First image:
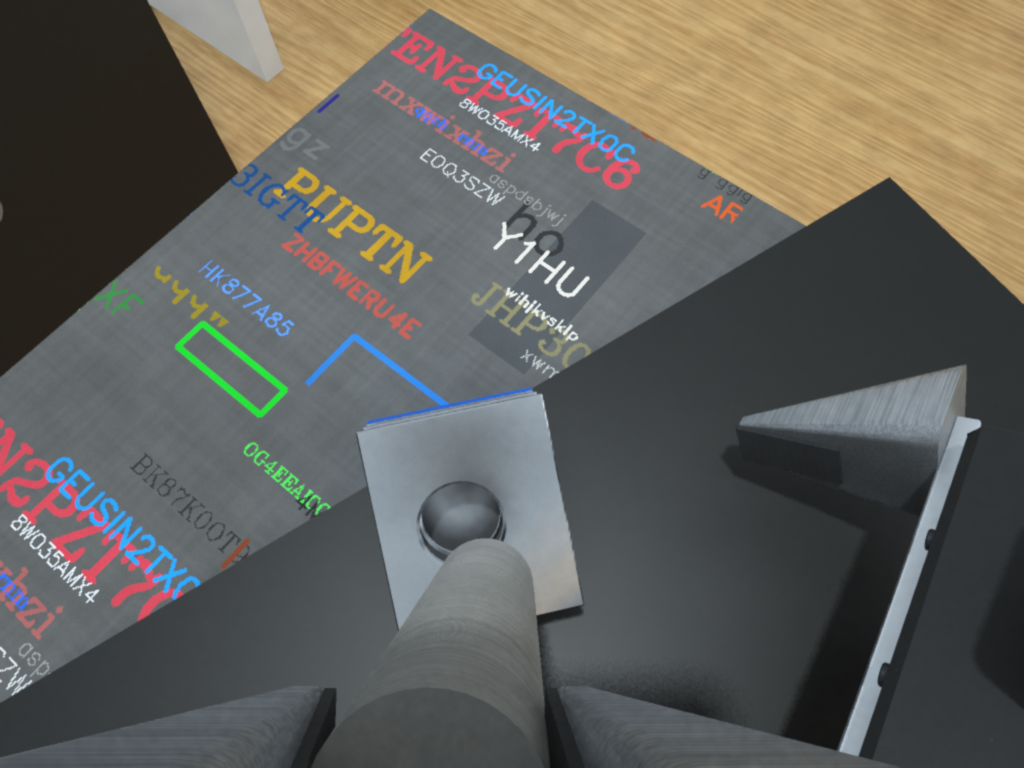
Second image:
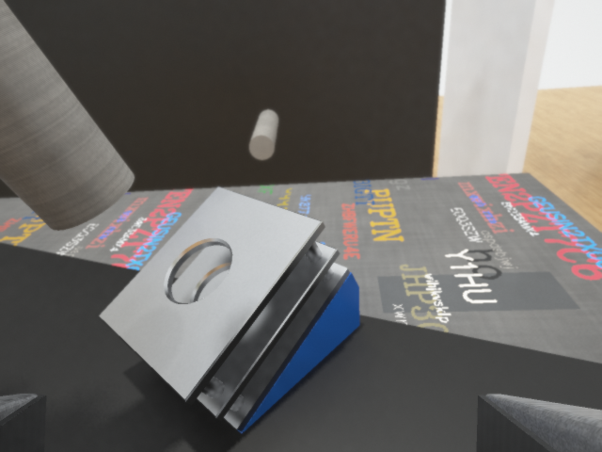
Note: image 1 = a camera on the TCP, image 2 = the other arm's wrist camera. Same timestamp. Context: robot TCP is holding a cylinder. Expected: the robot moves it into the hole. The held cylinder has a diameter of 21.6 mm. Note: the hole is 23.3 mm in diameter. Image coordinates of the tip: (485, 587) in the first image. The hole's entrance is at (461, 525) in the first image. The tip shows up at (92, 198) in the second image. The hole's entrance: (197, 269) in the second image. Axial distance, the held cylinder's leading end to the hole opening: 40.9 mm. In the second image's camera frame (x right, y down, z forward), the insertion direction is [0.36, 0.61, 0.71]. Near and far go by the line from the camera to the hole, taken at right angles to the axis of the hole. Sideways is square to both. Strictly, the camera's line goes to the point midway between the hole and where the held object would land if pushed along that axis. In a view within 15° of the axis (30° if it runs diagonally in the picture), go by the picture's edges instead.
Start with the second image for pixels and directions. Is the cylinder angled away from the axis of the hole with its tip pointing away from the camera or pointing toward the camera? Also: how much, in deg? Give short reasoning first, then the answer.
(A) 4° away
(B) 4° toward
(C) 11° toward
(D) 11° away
If it were straight, the cylinder would be seen about 67° from end-on
It's seen about 71° from end-on
Its back end leans 71 - 67 = 4° away from the camera, so its tip points toward the camera
Answer: B
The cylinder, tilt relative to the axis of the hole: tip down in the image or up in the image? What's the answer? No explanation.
Down
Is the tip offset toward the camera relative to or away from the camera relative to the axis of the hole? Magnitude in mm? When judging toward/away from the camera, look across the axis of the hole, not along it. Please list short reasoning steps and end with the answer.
The second image: tip at (92, 198), hole at (197, 269)
The first image: tip at (485, 587), hole at (461, 525)
Let g be the gap along the axis, d the offset away from the second image's camera, and s the offset downward in the second image
s ≈ 5.3 mm
In the second image it looks 28.8 mm out along the axis: 0.78 g + 0.63 d - 0.02 s = 28.8
In the first image it looks 4.5 mm across the axis (right is positive): -1.0 d + 0.02 s = 4.5
Solving: g = 40.6 mm, d = -4.4 mm
Answer: Toward, 4.4 mm
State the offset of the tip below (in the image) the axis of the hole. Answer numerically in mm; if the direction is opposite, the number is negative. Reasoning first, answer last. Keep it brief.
Tip at (92, 198), hole at (197, 269)
Gap along the axis ≈ 40.9 mm
Pushed straight in, it lands at (191, 288)
Its miss has a component of 17.6 px down in the image
Scale that way ≈ 3.33 px/mm
Offset = 17.6 / 3.33 = 5.3 mm
Answer: +5.3
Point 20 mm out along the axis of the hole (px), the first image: (462, 543)
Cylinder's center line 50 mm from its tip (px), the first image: (470, 646)
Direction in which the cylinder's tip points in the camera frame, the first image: [0.01, 0.08, 1.00]
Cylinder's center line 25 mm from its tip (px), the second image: (6, 100)
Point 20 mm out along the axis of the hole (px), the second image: (158, 230)
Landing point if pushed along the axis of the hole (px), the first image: (479, 543)
